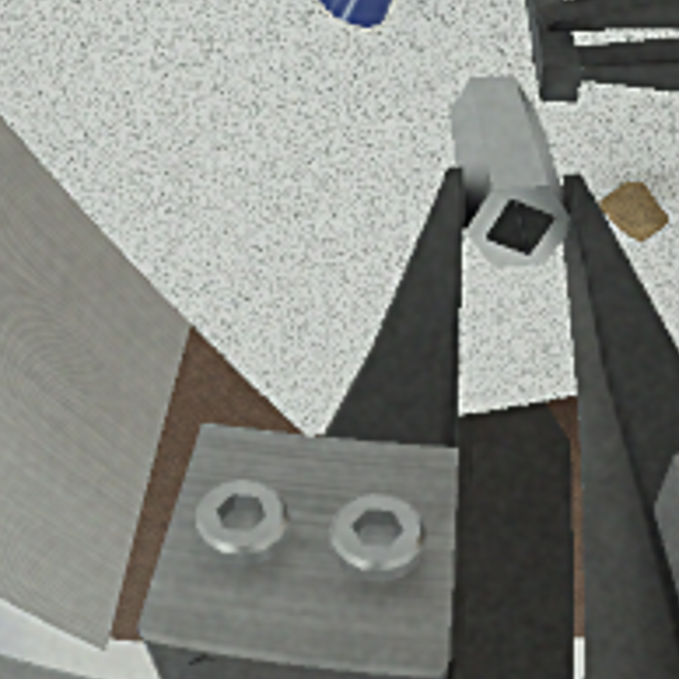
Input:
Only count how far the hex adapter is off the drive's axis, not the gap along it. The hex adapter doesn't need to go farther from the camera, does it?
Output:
No, it doesn't.

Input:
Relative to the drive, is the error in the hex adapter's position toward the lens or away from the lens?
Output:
Away from the lens

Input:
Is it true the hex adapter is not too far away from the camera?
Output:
No

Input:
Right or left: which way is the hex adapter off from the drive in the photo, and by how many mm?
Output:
Left, 11.1 mm

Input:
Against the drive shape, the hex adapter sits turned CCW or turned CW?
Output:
CW

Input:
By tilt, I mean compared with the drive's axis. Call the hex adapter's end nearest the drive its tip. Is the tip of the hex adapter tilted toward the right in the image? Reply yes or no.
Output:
no

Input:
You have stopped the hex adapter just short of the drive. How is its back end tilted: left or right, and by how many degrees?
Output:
Right, 6°

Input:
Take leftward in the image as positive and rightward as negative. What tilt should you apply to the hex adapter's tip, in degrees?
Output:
-6°
